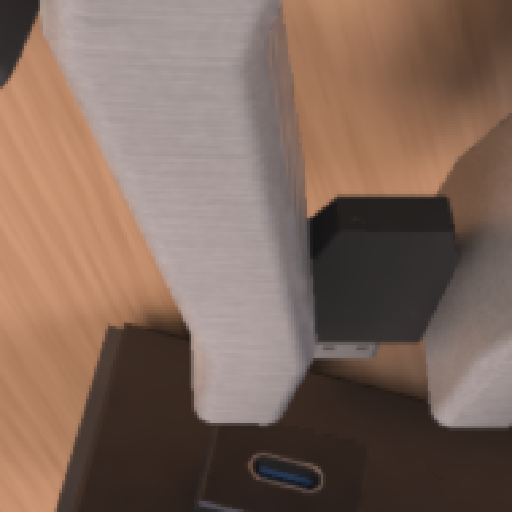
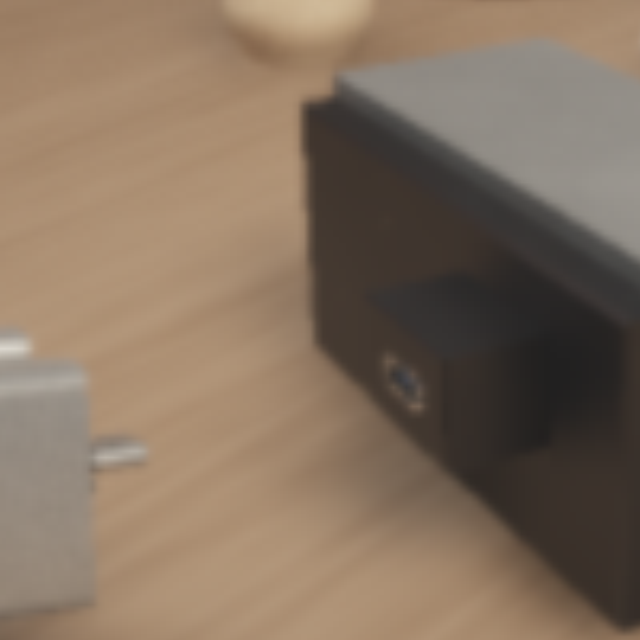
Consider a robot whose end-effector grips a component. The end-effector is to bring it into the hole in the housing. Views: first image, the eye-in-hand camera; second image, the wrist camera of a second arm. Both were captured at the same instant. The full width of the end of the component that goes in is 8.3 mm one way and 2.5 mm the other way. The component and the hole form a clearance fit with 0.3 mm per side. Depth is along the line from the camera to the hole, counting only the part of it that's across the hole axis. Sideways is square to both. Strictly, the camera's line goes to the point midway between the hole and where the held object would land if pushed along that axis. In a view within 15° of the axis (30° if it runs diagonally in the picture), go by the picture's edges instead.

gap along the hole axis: 31.7 mm
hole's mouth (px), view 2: (403, 382)
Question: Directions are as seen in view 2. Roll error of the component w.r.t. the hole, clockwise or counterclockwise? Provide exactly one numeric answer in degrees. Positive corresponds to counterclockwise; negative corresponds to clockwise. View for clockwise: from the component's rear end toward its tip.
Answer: 15
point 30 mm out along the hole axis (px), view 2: (151, 445)
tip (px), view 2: (135, 448)
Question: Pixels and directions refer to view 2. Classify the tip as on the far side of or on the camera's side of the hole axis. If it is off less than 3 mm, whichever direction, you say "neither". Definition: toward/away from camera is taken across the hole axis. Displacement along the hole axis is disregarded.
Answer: neither
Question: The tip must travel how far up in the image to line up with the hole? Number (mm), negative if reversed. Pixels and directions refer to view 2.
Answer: -0.1
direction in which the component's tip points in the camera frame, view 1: [-0.08, 0.49, 0.87]
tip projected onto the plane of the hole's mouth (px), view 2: (402, 382)
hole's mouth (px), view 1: (286, 472)
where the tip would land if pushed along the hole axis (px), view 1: (288, 473)
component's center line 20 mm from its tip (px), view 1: (371, 270)
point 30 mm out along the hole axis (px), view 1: (335, 356)
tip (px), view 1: (340, 349)
